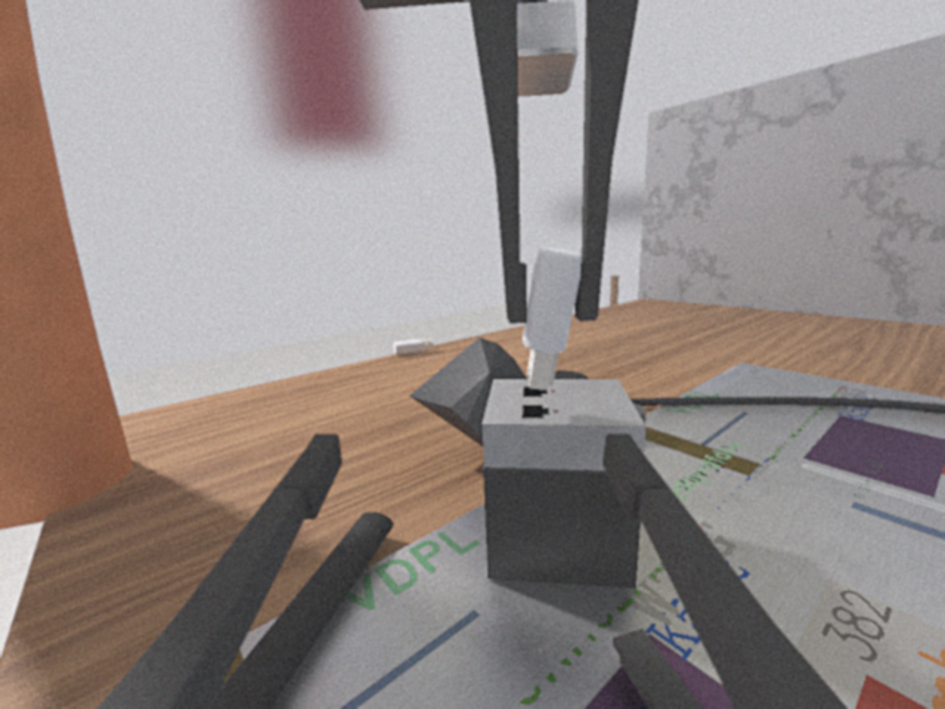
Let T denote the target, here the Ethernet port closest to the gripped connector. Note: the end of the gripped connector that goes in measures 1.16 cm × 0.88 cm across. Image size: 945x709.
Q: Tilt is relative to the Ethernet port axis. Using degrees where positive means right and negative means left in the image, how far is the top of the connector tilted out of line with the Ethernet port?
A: 9°
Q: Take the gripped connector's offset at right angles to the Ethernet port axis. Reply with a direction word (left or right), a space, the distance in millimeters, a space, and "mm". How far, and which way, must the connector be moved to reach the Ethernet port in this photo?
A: left 1.7 mm
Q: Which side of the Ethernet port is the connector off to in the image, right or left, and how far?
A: Right, 1.7 mm
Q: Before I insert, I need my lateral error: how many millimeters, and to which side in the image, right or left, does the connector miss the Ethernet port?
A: 1.7 mm, right
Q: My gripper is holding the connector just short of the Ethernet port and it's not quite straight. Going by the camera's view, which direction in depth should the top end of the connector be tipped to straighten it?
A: Away from the camera
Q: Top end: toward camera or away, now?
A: toward
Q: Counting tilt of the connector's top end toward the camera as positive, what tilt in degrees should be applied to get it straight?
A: -8°
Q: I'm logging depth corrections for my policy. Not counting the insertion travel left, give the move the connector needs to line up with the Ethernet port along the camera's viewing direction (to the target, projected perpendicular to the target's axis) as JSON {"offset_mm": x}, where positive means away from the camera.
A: {"offset_mm": 2.8}
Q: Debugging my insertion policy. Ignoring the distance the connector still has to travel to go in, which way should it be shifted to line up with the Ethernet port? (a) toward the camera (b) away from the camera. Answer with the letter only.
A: b
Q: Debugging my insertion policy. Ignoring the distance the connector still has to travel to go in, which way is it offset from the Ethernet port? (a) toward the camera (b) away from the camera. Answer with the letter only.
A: a
